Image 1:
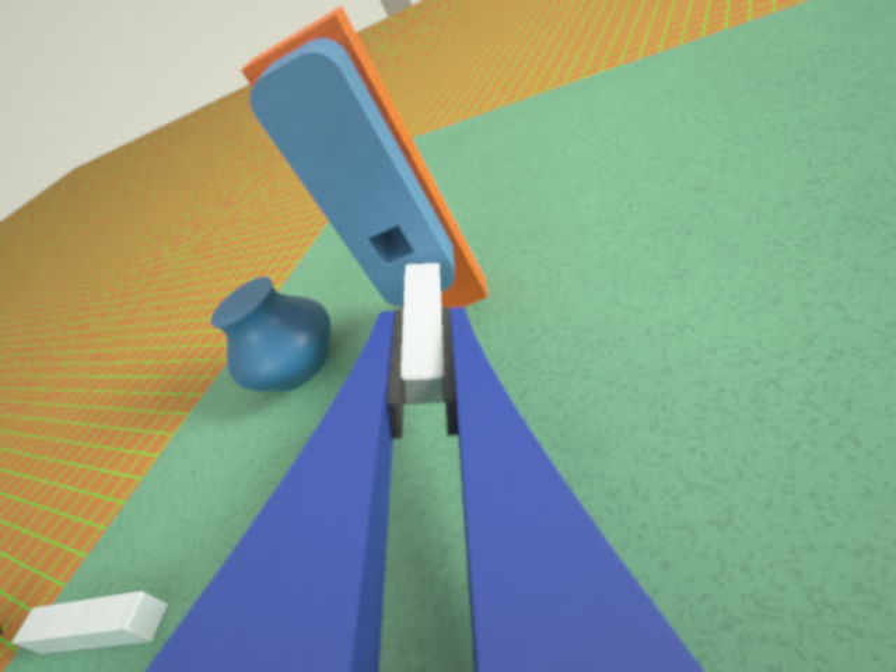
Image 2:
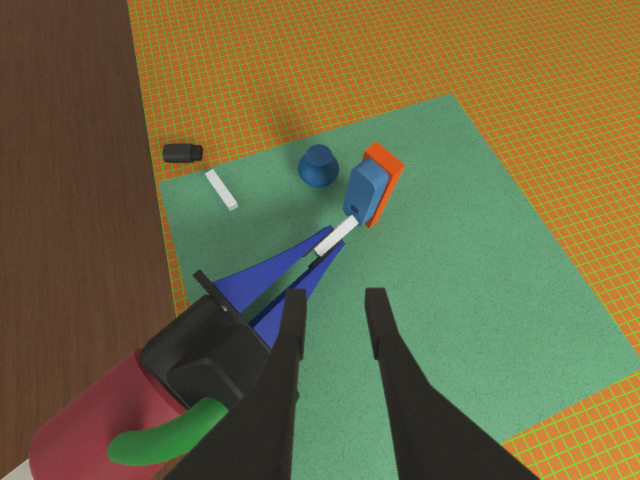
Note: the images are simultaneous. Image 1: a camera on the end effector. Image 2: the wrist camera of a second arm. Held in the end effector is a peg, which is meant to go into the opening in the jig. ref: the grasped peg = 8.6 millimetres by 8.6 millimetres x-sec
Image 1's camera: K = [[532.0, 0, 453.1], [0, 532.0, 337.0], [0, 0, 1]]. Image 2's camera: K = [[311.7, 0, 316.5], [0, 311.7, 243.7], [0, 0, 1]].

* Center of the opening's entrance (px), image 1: [391, 246]
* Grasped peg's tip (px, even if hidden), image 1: [423, 276]
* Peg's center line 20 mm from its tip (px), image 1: [423, 323]
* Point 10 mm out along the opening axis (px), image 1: [389, 266]
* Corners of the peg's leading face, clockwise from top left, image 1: [408, 265], [436, 264], [437, 287], [410, 289]
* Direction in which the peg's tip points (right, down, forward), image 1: [-0.05, -0.65, 0.76]
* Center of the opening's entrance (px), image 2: [353, 209]
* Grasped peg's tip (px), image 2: [353, 219]
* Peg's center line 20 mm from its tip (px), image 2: [336, 234]
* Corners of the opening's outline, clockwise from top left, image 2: [350, 202], [358, 210], [356, 215], [348, 208]
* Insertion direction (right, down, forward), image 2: [0.73, -0.63, 0.26]
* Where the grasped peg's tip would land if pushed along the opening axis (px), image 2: [354, 218]
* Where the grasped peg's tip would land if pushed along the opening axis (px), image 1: [423, 274]
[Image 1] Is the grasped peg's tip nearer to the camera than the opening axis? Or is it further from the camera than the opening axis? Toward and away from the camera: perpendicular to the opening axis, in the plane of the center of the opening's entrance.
Further
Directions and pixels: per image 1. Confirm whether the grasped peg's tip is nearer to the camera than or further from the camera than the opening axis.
Further
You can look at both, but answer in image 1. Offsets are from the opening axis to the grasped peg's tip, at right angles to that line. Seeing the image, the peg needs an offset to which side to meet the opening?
The left
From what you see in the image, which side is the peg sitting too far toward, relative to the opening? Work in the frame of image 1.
The right
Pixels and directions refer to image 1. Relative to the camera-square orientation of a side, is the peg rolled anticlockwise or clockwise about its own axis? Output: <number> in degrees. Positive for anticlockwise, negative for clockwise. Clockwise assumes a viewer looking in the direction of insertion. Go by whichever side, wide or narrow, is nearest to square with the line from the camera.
+3
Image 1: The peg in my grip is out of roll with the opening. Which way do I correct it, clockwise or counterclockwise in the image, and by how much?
Counterclockwise, by 24°.
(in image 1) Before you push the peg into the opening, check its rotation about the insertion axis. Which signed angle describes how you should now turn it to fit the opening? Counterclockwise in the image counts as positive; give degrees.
+24°
